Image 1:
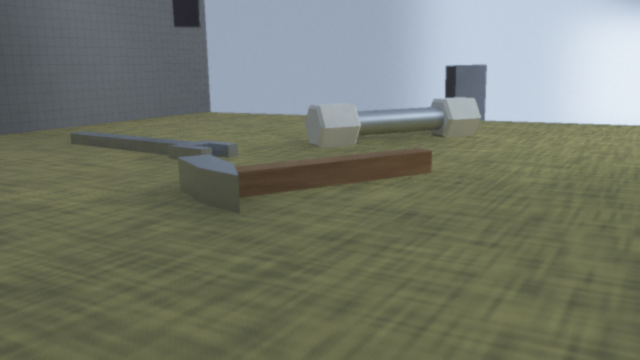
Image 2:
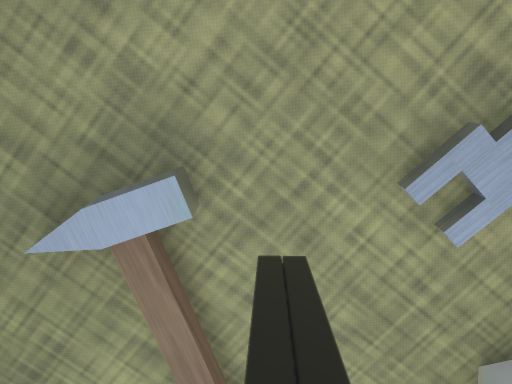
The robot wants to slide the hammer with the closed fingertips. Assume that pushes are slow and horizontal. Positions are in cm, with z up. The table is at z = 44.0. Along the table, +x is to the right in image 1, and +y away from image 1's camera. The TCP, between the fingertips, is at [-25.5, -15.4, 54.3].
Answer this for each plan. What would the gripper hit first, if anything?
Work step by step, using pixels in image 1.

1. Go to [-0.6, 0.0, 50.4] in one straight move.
Path of the gripper's tip: [187, 26] to [489, 74]
Height above the table: 10.3 cm to 6.4 cm
Nothing is in the way.
Answer: Nothing
